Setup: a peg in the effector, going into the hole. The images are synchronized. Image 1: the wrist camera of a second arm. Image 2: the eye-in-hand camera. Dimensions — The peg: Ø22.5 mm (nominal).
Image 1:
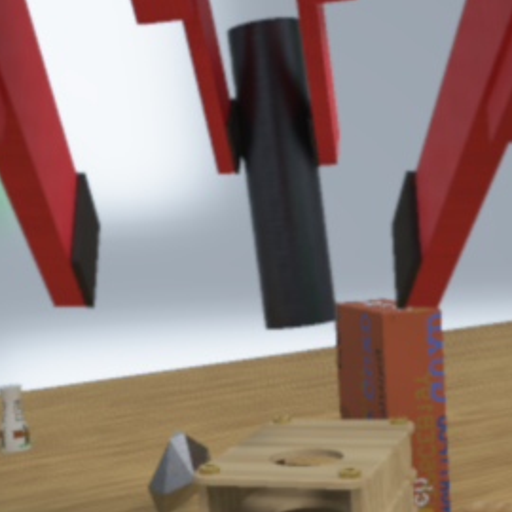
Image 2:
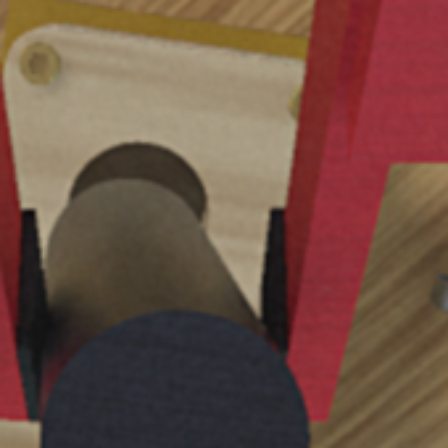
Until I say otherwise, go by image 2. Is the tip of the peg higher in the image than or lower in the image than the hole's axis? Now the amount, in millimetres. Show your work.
Tip at [126, 261], hole at [137, 214]
Gap along the axis ≈ 41.9 mm
Pushed straight in, it lands at [131, 217]
Its miss has a component of 2.9 px down in the image
Scale that way ≈ 6.16 px/mm
Offset = 2.9 / 6.16 = 0.5 mm
Answer: lower, 0.5 mm

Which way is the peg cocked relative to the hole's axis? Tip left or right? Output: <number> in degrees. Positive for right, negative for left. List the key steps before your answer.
Tip at [126, 261]
50 mm back along its center line: [147, 339]
If it were straight, that would be at [116, 340]
The difference has a component of 30.4 px right
At about 9.34 px/mm, that's 30.4 / 9.34 = 3.3 mm
Its rear end leans asin(3.3 / 50) = 4° that way, so its tip points left
Answer: -4
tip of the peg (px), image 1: [301, 324]
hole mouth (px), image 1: [306, 457]
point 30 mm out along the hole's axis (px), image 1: [300, 362]
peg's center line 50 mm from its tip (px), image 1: [280, 161]
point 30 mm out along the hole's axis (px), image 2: [134, 243]
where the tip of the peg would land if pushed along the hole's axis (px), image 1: [309, 456]
